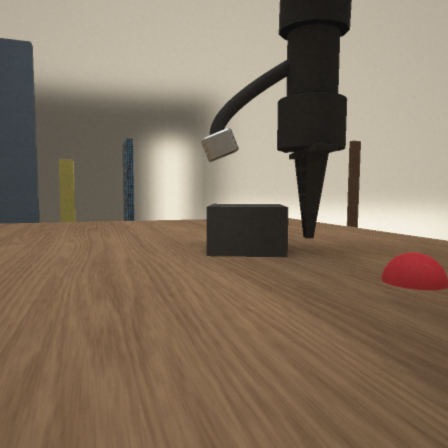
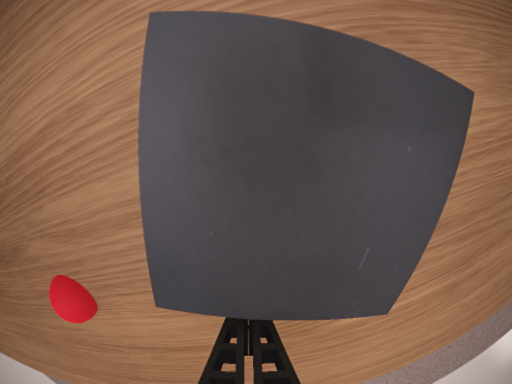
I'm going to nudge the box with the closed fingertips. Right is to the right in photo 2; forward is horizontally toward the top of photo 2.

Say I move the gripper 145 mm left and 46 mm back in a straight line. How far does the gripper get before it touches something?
About 116 mm
